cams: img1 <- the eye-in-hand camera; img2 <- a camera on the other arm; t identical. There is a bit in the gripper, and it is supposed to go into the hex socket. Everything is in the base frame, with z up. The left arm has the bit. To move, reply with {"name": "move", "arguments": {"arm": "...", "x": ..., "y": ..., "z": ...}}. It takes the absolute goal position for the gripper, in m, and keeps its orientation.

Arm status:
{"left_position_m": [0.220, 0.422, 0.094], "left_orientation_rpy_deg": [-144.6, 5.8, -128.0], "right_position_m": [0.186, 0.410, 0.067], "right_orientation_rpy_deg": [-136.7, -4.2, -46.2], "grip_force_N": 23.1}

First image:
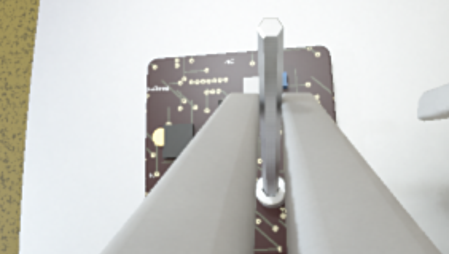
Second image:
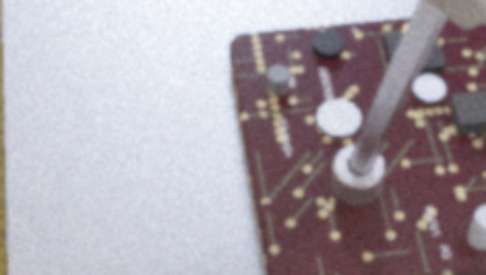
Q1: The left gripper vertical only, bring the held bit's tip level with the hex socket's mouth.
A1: {"name": "move", "arguments": {"arm": "left", "x": 0.220, "y": 0.422, "z": 0.094}}

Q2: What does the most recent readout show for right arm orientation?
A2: [-136.7, -4.2, -46.2]

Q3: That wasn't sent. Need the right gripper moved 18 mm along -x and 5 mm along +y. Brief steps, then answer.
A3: Now at [0.186, 0.410, 0.067]
Move by [-0.018, 0.005, 0.000]
x: 0.186 - 0.018 = 0.168
y: 0.410 + 0.005 = 0.415
z: 0.067 + 0.000 = 0.067
Answer: {"name": "move", "arguments": {"arm": "right", "x": 0.168, "y": 0.415, "z": 0.067}}
